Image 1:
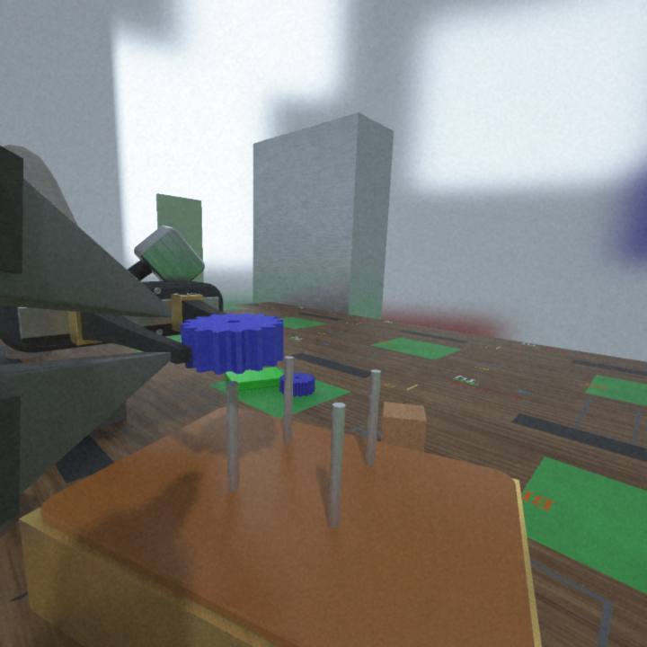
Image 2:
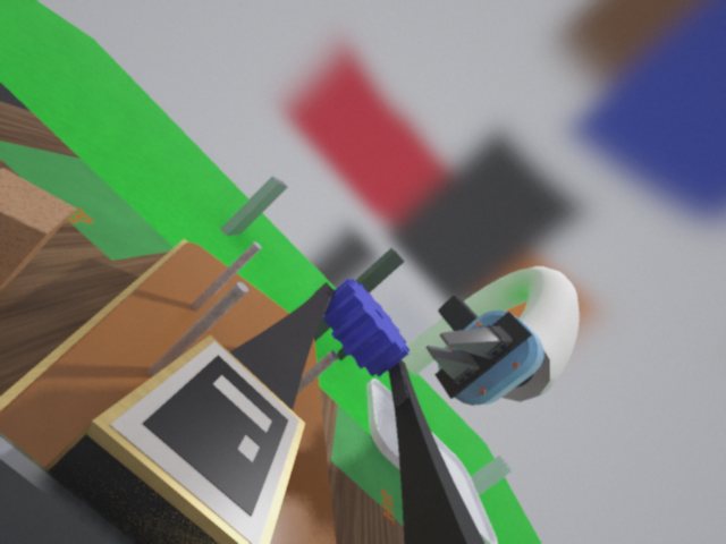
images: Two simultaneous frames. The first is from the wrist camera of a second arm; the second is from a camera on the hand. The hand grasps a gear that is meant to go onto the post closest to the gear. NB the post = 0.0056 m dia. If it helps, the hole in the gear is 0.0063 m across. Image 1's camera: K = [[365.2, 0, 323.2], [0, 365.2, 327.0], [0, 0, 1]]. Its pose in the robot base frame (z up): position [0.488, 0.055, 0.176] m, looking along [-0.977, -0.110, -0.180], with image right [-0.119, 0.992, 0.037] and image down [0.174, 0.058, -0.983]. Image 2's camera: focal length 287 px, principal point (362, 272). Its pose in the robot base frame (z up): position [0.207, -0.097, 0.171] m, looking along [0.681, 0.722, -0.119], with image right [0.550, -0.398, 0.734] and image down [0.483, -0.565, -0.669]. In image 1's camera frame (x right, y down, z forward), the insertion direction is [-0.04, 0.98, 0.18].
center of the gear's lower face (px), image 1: (235, 358)
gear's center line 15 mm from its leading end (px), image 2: (374, 318)
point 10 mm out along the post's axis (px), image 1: (232, 363)
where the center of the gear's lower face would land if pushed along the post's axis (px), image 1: (235, 383)
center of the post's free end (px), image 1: (232, 382)

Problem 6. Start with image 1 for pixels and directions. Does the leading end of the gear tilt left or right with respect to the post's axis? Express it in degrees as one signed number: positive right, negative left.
2

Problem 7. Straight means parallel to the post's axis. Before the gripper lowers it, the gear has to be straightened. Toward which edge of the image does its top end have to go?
Right
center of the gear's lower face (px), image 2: (351, 336)
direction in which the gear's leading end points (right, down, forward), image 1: [-0.01, 0.98, 0.21]
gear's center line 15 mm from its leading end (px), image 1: (233, 328)
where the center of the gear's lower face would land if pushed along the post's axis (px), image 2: (334, 352)
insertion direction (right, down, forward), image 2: [-0.73, 0.67, 0.12]
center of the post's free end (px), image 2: (334, 354)
